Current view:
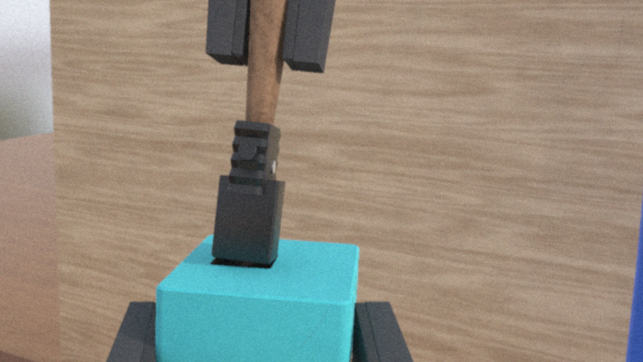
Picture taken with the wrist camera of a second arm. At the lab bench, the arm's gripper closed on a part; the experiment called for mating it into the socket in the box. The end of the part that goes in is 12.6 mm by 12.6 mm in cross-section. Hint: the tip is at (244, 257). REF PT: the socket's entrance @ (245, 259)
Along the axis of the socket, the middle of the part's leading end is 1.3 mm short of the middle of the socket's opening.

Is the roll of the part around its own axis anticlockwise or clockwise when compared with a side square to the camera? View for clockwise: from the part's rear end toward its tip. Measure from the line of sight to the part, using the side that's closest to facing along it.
clockwise

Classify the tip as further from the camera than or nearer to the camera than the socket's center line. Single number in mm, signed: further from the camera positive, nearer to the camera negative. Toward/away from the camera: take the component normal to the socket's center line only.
-3.6

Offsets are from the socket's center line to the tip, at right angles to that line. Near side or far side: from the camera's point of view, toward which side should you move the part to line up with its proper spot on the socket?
Far side

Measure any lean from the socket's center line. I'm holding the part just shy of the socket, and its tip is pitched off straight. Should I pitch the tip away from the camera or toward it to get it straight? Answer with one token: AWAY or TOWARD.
AWAY

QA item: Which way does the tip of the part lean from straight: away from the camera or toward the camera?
The tip leans 7.5° toward the camera.

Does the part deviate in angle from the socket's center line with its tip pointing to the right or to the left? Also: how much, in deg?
left, 4.3°

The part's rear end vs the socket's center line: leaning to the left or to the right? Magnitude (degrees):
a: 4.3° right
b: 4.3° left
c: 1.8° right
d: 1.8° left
a

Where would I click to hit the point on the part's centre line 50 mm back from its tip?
(270, 25)

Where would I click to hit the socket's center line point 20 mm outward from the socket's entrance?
(248, 169)

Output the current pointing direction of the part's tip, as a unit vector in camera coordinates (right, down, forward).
[-0.11, 0.99, 0.03]

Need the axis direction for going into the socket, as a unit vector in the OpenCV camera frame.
[-0.04, 0.99, 0.16]

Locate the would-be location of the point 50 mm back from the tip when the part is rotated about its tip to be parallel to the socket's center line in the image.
(252, 21)

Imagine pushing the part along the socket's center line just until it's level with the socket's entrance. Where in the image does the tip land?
(244, 263)
